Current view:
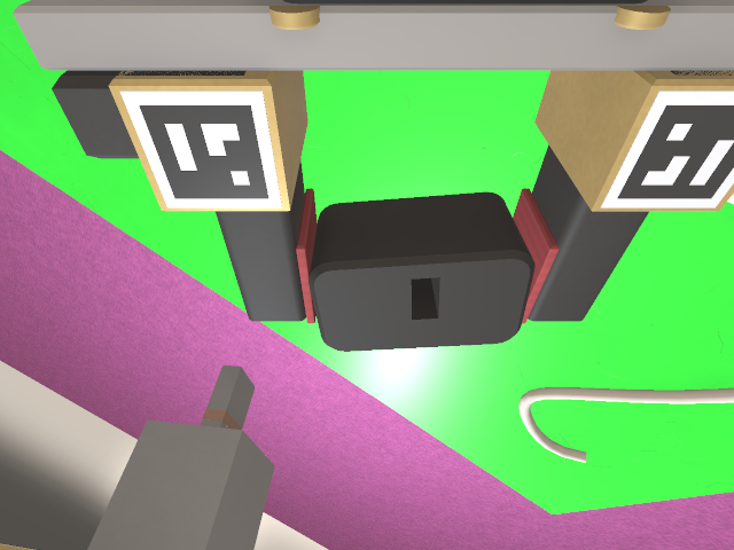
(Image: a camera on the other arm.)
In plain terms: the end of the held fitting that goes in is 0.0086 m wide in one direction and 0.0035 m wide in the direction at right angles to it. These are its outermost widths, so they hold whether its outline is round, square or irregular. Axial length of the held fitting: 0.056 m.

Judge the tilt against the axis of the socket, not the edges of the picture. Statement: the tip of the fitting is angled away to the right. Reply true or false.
true
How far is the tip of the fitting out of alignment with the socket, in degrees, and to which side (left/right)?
6 degrees, right
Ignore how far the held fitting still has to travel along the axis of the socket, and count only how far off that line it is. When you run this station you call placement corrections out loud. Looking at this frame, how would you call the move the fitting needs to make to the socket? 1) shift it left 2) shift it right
2
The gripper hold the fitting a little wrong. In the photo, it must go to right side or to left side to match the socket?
Right side
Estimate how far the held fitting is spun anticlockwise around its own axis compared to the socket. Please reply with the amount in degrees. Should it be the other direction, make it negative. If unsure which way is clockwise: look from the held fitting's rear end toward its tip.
0
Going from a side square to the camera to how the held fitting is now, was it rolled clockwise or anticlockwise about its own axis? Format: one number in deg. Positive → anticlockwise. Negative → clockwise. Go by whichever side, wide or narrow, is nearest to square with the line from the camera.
26
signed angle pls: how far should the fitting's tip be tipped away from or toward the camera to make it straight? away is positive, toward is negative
+11°
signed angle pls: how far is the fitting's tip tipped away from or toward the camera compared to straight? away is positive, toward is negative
-11°
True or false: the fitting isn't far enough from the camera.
False
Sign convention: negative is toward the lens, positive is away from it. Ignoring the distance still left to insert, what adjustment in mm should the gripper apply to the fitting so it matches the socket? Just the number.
-19
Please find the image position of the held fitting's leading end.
(239, 376)
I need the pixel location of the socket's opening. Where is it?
(425, 299)
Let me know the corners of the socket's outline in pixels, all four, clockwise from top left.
(411, 279), (440, 277), (438, 318), (412, 319)
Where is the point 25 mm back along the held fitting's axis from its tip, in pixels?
(187, 528)
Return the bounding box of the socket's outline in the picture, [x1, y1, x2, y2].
[411, 277, 440, 319]
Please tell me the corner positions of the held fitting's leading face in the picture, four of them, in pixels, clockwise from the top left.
(223, 365), (241, 366), (254, 386), (238, 384)
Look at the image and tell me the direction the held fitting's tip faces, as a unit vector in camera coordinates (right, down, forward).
[0.13, -0.77, 0.62]
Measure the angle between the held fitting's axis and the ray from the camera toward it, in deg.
68°
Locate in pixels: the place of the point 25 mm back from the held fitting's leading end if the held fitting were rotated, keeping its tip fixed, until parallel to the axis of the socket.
(199, 522)
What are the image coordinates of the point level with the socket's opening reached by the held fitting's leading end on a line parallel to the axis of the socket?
(245, 354)
